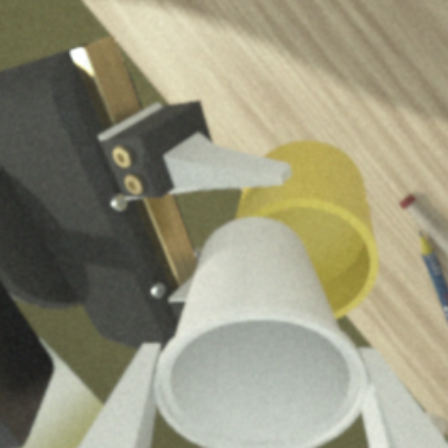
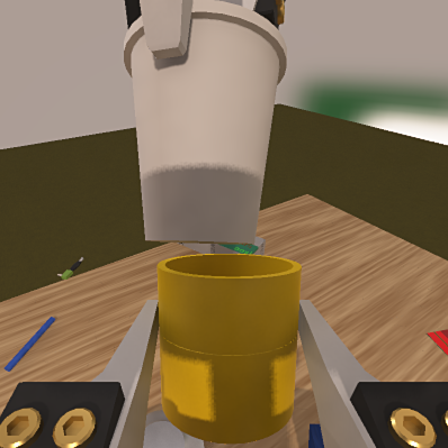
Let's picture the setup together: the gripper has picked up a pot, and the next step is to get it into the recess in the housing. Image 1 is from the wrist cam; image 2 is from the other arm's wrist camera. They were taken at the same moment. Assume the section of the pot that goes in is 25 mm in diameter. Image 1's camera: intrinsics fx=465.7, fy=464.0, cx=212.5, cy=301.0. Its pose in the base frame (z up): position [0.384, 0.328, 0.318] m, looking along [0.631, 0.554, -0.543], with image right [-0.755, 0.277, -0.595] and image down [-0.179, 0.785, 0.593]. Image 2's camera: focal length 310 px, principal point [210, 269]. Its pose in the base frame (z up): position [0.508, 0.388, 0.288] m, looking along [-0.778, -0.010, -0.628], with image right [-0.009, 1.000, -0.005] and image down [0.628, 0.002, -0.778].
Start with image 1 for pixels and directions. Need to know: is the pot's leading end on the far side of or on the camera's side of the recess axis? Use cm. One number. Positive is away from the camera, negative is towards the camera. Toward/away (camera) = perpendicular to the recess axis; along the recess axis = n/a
-0.40
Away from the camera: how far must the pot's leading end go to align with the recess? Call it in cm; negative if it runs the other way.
0.40
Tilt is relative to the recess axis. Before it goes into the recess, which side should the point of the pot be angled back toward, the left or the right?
It should be angled back toward the right.
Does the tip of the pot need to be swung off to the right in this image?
Yes.
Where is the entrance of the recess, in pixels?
[299, 268]
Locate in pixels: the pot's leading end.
[253, 264]
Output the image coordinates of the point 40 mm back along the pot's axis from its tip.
[259, 394]
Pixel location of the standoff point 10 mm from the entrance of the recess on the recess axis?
[298, 291]
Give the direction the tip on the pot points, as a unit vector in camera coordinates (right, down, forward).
[0.04, -0.61, 0.79]
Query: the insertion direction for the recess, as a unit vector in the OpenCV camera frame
[0.17, -0.61, 0.78]
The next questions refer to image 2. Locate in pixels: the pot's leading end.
[200, 242]
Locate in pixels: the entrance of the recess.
[228, 263]
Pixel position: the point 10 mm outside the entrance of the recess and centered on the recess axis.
[228, 225]
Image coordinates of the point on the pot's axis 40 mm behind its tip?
[205, 64]
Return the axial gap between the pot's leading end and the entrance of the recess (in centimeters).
0.66 cm
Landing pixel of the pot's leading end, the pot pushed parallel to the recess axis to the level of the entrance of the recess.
[200, 270]
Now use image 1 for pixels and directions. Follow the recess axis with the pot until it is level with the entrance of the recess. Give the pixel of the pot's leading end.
[256, 250]
